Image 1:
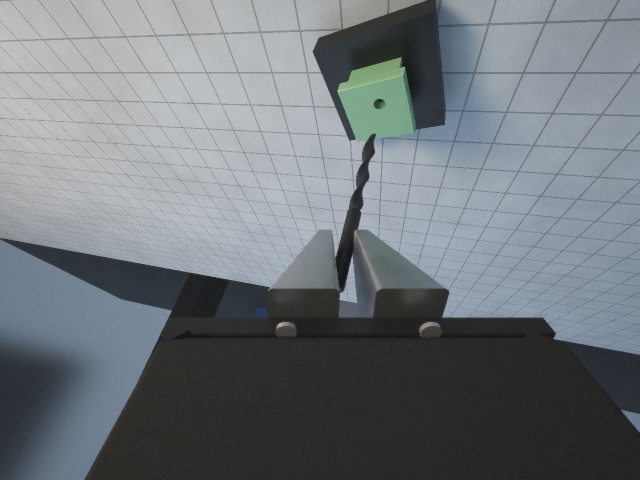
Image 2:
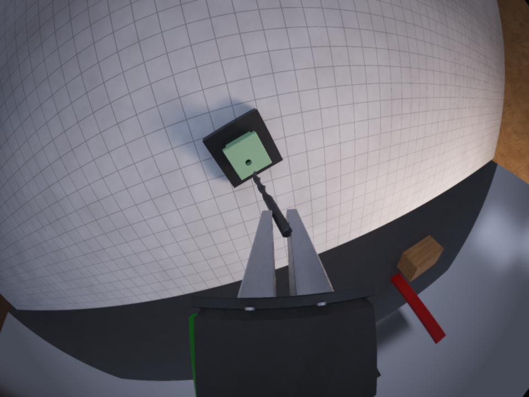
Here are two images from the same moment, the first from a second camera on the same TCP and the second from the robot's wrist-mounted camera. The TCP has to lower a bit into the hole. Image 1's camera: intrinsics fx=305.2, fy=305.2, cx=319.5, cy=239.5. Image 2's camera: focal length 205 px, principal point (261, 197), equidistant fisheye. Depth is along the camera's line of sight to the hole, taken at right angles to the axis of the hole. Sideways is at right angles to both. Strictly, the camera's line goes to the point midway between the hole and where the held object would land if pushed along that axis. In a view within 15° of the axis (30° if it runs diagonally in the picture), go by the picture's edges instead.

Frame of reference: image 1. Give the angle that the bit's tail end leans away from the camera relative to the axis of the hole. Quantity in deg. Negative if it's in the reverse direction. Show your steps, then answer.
If it were straight, the bit would be seen about 42° from end-on
It's seen about 44° from end-on
Its tail end leans 44 - 42 = 2° further from the camera, so its leading end points nearer to the camera
So: +2
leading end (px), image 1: (372, 137)
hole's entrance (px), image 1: (379, 104)
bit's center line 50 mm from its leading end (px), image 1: (351, 223)
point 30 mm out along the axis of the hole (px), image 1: (370, 143)
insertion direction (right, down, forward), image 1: [0.23, -0.85, 0.47]
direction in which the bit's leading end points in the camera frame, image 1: [0.24, -0.86, 0.44]
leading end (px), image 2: (254, 174)
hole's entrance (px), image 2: (248, 162)
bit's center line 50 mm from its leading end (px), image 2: (271, 204)
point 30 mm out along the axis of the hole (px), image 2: (255, 175)
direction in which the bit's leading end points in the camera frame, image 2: [-0.24, -0.47, 0.85]
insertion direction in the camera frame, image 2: [-0.23, -0.50, 0.83]
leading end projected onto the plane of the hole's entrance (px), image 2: (248, 163)
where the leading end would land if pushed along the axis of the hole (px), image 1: (379, 103)
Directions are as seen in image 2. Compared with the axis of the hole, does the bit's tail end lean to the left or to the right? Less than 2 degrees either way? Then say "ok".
ok
